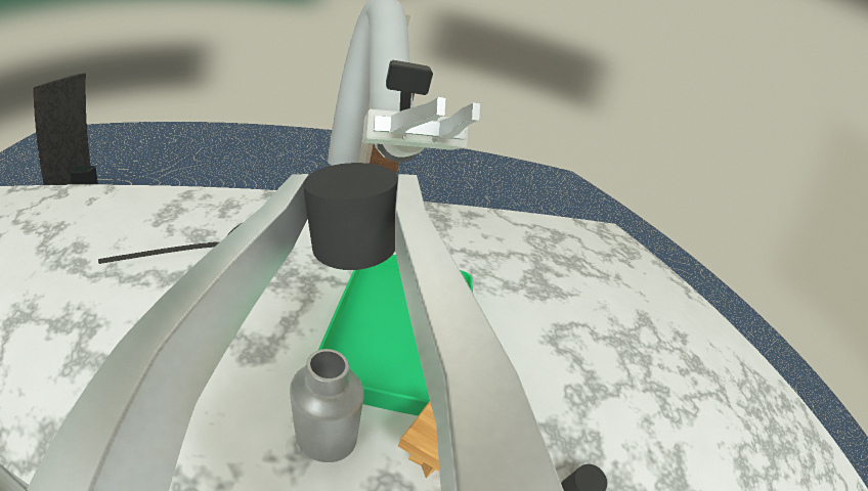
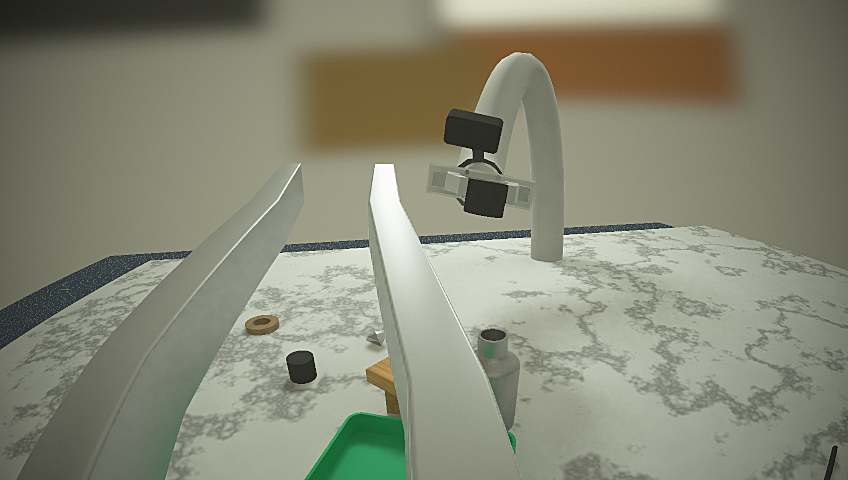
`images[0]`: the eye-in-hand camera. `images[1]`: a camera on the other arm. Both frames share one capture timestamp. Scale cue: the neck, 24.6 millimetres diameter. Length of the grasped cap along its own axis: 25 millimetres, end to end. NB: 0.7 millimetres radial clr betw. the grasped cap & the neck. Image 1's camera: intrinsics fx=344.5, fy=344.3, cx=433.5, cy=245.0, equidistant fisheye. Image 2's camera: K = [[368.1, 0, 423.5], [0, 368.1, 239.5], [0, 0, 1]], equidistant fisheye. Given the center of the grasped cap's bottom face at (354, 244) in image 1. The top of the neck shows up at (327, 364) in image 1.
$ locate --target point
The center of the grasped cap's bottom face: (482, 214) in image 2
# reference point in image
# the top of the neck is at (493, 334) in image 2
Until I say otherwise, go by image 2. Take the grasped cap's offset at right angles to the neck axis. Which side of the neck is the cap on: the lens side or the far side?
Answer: the far side
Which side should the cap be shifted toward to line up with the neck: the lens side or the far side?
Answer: the lens side
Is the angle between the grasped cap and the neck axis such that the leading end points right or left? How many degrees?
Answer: Left, 10°
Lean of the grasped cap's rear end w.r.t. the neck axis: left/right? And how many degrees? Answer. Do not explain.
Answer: Right, 10°
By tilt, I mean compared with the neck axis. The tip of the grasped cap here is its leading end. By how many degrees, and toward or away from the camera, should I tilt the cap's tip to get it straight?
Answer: 4 degrees, away from the camera.
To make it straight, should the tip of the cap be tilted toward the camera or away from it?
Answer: The tip should be tilted 4° away from the camera.
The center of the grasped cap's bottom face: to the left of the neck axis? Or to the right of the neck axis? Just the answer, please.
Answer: Left
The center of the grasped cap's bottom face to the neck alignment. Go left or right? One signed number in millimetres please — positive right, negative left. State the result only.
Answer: 10
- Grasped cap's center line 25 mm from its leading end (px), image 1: (350, 179)
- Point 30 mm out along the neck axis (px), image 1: (329, 327)
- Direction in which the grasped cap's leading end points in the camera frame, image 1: [-0.06, 0.83, 0.55]
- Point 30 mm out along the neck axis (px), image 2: (494, 299)
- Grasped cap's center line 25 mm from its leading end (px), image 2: (488, 181)
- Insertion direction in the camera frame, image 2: [0.03, 0.97, 0.22]
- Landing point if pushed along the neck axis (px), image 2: (481, 324)
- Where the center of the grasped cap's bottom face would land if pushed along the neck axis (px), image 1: (338, 393)
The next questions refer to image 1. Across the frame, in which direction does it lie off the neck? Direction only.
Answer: right
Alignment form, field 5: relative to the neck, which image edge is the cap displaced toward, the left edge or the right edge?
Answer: Right edge
